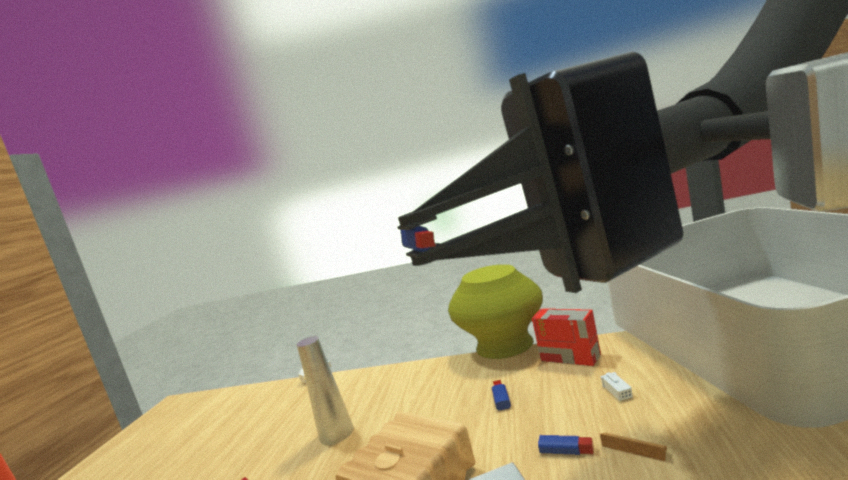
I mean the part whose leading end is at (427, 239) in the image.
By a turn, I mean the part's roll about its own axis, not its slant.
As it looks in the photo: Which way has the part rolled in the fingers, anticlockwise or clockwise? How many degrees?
Clockwise, 12°
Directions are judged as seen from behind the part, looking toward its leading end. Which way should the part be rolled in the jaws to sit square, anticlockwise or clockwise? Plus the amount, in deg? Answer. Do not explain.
Clockwise, 12°
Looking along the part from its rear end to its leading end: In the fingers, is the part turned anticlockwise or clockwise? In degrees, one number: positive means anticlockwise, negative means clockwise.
12
